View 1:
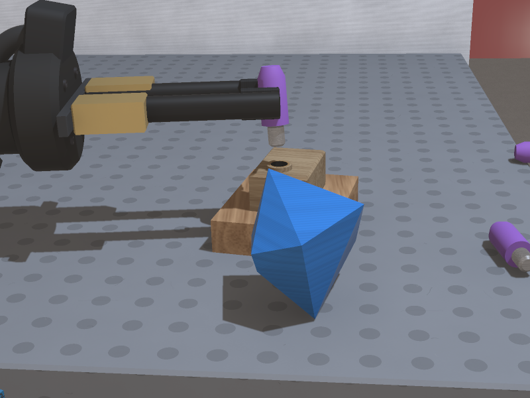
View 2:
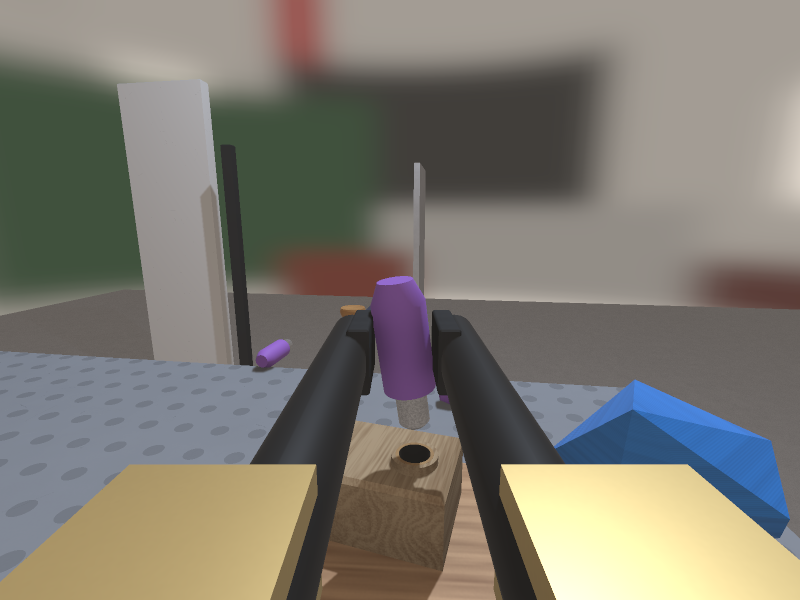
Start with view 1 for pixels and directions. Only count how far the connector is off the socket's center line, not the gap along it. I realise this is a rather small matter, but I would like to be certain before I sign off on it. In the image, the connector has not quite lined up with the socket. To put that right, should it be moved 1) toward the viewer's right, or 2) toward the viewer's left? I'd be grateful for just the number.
1
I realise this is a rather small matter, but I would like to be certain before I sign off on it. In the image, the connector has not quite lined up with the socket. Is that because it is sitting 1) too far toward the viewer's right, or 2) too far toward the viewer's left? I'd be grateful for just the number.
2
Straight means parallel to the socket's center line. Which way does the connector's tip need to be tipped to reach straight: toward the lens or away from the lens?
Away from the lens, by 8°.
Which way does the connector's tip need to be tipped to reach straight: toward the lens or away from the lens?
Away from the lens, by 8°.
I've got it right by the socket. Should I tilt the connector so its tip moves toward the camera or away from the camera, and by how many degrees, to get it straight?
Tip away from the camera, 8°
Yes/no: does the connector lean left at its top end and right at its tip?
yes
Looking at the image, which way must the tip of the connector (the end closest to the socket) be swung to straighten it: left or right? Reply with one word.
left
